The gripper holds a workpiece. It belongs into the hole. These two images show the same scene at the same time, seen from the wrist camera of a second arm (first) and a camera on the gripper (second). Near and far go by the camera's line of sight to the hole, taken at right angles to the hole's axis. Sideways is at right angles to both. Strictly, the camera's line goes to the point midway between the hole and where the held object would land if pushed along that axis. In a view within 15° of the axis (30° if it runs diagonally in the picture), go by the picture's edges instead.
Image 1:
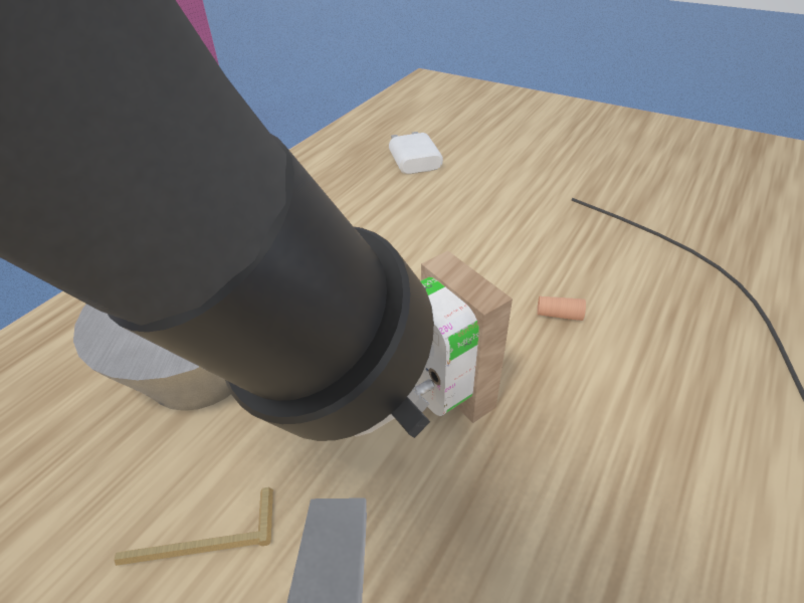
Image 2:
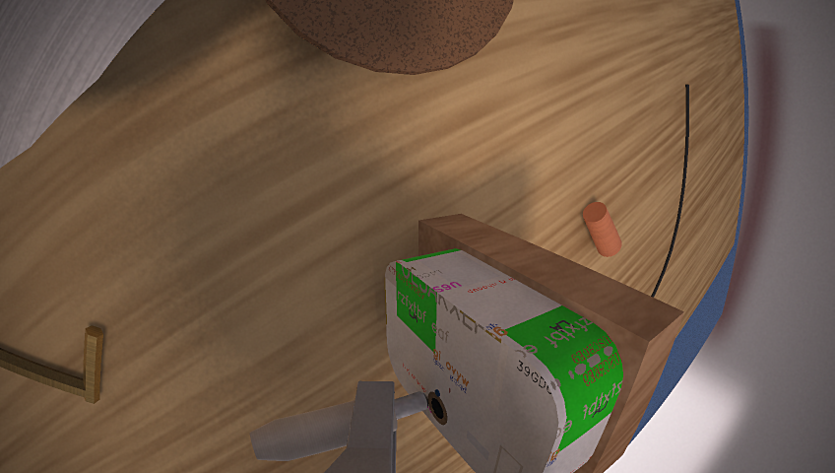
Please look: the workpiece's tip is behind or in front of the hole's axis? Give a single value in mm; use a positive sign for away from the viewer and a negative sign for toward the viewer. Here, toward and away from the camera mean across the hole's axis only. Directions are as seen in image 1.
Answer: 4
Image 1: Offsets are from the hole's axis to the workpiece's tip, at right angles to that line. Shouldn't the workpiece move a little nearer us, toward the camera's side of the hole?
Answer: Yes
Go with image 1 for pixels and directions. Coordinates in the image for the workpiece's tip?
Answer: (432, 383)
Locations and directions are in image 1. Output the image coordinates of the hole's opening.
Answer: (434, 376)
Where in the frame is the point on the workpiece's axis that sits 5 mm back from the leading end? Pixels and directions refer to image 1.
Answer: (424, 387)
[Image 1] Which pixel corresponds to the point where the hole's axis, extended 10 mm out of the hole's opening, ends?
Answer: (418, 386)
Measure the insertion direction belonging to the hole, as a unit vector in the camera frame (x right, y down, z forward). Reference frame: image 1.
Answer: [0.81, -0.42, 0.42]
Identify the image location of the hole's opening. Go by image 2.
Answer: (437, 408)
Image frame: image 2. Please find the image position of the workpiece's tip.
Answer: (425, 399)
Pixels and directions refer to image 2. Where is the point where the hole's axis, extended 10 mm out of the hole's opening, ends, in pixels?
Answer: (404, 421)
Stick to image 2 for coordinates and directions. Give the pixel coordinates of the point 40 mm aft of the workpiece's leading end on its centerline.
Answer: (280, 440)
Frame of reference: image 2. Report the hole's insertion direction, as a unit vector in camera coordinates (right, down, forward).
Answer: [0.87, -0.16, 0.46]
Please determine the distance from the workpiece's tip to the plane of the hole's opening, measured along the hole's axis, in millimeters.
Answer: 1 mm
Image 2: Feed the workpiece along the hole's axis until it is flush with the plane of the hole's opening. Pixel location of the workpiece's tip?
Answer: (429, 398)
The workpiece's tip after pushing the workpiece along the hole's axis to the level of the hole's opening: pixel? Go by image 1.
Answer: (434, 381)
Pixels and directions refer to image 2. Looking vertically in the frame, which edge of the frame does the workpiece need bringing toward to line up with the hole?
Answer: The bottom edge
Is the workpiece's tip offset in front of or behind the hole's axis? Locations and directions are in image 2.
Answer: Behind
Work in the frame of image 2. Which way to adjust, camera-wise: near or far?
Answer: Near.
